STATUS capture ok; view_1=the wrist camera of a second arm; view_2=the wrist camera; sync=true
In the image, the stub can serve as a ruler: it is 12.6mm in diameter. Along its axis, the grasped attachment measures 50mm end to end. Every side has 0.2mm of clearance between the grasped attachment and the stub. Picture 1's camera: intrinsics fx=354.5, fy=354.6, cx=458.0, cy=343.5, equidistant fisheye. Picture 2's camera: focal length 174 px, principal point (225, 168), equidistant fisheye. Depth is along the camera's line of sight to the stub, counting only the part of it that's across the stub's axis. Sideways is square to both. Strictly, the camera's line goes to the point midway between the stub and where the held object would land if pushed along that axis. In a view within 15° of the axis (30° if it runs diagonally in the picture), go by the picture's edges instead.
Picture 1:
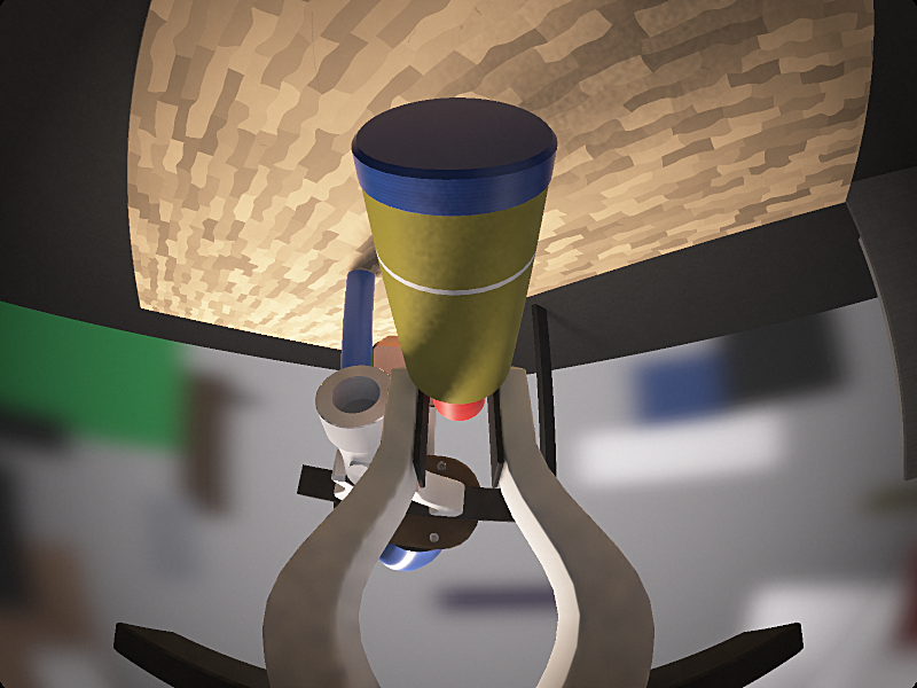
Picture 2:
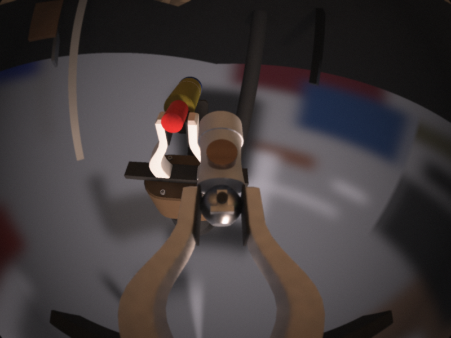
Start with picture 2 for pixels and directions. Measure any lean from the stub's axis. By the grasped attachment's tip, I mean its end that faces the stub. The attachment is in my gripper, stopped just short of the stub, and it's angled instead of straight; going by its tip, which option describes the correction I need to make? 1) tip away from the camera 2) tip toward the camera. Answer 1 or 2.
1
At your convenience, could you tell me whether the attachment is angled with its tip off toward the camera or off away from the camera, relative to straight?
Toward
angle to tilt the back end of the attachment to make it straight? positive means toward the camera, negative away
+16.3°
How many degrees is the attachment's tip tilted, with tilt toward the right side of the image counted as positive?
-5.9°
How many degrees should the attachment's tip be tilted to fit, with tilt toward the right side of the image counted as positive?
5.9°
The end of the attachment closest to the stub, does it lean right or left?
It leans left.
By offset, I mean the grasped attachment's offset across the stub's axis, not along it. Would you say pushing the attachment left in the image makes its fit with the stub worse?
No
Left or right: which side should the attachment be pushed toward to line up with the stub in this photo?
left
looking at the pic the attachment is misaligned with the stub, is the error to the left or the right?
to the right
